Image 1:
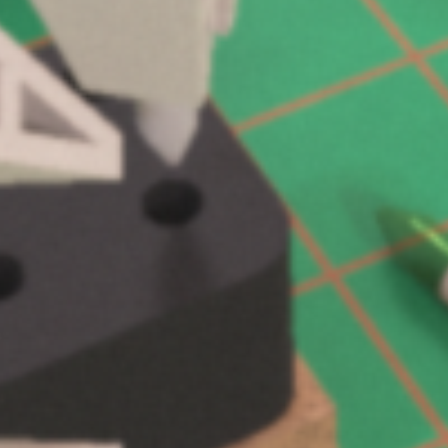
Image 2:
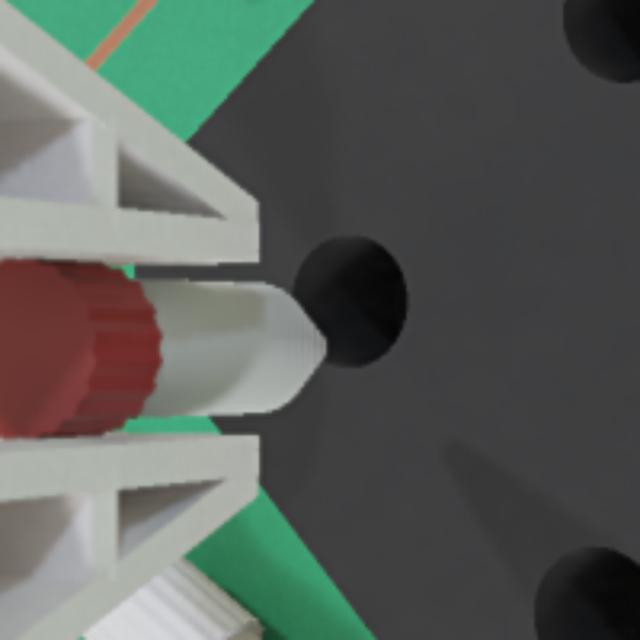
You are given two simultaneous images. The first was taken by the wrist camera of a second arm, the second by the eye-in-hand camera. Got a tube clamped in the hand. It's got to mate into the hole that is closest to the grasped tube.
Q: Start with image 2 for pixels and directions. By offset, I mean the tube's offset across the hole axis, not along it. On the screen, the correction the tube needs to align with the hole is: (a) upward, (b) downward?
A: (a) upward
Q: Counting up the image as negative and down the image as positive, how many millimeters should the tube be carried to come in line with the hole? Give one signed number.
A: -3.2 mm
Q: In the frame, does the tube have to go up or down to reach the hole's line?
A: It has to go up in the frame.
